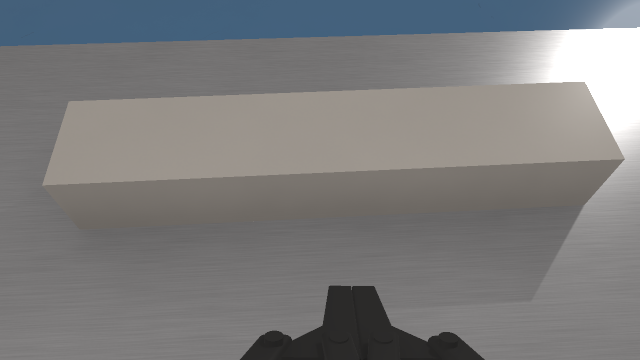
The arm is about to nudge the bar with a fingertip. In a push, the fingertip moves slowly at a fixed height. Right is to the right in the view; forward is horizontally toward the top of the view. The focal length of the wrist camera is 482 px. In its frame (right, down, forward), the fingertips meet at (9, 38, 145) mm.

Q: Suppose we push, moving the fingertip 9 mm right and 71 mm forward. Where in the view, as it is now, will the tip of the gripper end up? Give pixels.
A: (367, 126)

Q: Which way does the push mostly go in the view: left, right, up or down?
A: up

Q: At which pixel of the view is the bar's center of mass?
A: (334, 154)

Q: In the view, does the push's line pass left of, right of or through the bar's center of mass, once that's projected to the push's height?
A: Right of it

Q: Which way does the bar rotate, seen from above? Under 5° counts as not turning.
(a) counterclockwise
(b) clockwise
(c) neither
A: a
